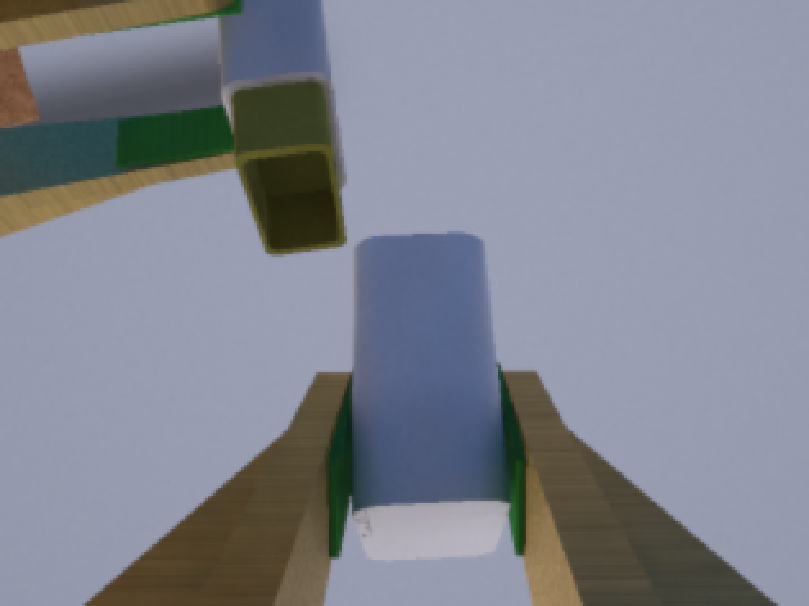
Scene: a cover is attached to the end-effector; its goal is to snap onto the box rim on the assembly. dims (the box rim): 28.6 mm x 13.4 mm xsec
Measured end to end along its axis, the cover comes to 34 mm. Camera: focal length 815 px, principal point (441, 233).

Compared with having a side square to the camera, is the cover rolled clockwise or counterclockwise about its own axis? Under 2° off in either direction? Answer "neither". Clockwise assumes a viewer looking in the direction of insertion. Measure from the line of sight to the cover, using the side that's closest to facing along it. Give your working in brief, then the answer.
Across its leading end, its midline runs from (359, 294) to (480, 289)
Square to the camera, that would run from (359, 294) to (480, 288)
So it's rolled about 1° clockwise
So: neither

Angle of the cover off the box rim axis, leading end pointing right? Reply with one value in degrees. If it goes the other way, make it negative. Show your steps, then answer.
Leading end at (420, 291)
30 mm back along its center line: (430, 503)
If it were straight, that would be at (457, 501)
The difference has a component of 27.4 px left
At about 7.94 px/mm, that's 27.4 / 7.94 = 3.5 mm
Its rear end leans asin(3.5 / 30) = 7° that way, so its leading end points right
So: 7

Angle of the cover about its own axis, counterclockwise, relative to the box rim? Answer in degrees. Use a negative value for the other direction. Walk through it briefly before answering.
Across its leading end, its midline runs from (359, 294) to (480, 289)
Matched to the box rim, that would run from (359, 294) to (480, 289)
So it's rolled about 0°
So: 0

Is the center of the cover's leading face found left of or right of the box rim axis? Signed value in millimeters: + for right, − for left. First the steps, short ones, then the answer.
Leading end at (420, 291), box rim at (295, 204)
Gap along the axis ≈ 17.1 mm
Pushed straight on, it lands at (403, 194)
Its miss has a component of 107.8 px right
Scale that way ≈ 6.54 px/mm
Offset = 107.8 / 6.54 = 16.5 mm
So: 16.5

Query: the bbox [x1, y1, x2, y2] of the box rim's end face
[231, 141, 347, 257]

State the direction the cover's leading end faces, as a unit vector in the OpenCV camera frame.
[-0.05, -0.85, 0.52]

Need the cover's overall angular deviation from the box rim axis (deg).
7°
